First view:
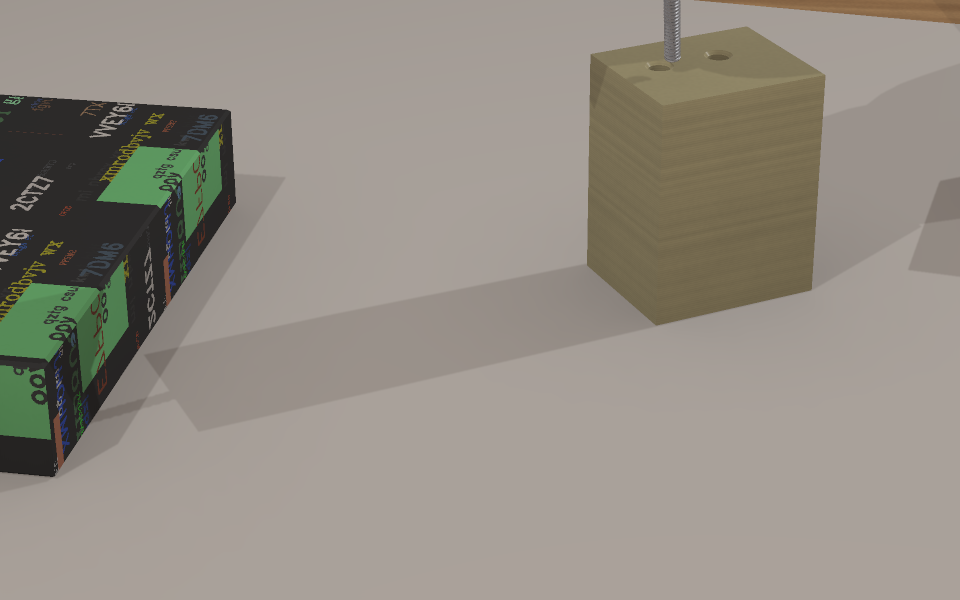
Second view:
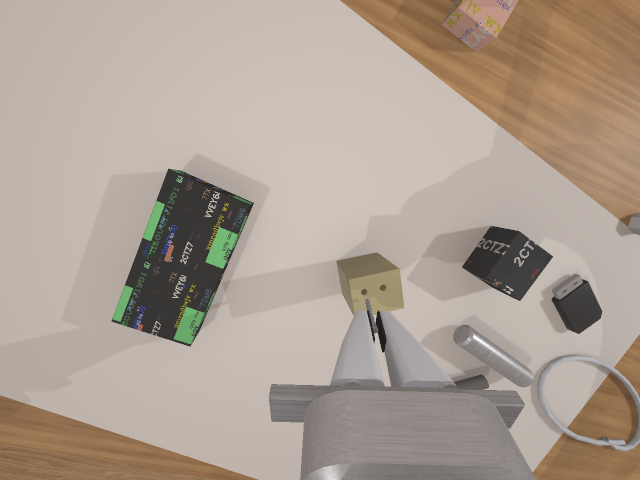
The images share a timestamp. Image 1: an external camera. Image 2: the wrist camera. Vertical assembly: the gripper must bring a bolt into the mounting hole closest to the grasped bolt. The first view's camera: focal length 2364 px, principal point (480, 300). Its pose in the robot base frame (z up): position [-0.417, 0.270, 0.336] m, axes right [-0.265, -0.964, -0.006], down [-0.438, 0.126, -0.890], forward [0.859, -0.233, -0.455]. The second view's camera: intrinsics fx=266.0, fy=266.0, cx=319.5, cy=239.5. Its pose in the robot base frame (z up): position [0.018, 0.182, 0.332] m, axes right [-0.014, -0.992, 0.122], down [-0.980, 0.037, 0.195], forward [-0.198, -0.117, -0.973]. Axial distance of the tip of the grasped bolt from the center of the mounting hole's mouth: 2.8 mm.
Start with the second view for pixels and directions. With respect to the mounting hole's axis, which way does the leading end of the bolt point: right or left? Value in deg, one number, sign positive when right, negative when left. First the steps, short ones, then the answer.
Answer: Leading end at (367, 299)
20 mm back along its center line: (372, 324)
If it were straight, that would be at (378, 315)
The difference has a component of 4.7 px left
At about 1.78 px/mm, that's 4.7 / 1.78 = 2.6 mm
Its tail end leans asin(2.6 / 20) = 7° that way, so its leading end points right
Answer: 7
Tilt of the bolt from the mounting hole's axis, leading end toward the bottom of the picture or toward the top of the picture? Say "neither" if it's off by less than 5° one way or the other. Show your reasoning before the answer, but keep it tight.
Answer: Leading end at (367, 299)
20 mm back along its center line: (372, 324)
If it were straight, that would be at (378, 315)
The difference has a component of 9.6 px toward the bottom of the picture
At about 1.7 px/mm, that's 9.6 / 1.7 = 5.6 mm
Its tail end leans asin(5.6 / 20) = 16° that way, so its leading end points toward the top of the picture
Answer: Up
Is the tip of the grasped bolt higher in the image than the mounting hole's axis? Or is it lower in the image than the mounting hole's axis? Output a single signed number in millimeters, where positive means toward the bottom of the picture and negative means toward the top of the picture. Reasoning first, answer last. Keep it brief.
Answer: Leading end at (367, 299), mounting hole at (364, 292)
Gap along the axis ≈ 2.8 mm
Pushed straight in, it lands at (366, 298)
Its miss has a component of 5.6 px toward the bottom of the picture
Scale that way ≈ 1.51 px/mm
Offset = 5.6 / 1.51 = 3.7 mm
Answer: 3.7
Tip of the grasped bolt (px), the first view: (672, 57)
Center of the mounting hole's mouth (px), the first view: (659, 65)
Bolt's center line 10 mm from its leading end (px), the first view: (672, 12)
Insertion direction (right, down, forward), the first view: [0.01, 0.89, 0.46]
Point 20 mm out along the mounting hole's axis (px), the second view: (374, 306)
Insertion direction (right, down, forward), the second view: [-0.12, -0.19, 0.97]
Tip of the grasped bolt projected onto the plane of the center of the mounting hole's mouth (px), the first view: (671, 72)
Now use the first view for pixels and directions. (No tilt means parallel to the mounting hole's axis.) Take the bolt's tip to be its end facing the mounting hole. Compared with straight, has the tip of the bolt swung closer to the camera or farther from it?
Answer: farther
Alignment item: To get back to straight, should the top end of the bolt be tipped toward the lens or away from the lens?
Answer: The top end should be tipped 18° away from the lens.
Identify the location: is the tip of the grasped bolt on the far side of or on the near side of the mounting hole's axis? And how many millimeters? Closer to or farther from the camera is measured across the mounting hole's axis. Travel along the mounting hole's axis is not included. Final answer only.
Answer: 3.2 mm to the near side
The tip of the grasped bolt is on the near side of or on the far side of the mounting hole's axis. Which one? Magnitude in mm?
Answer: 3.2 mm to the near side
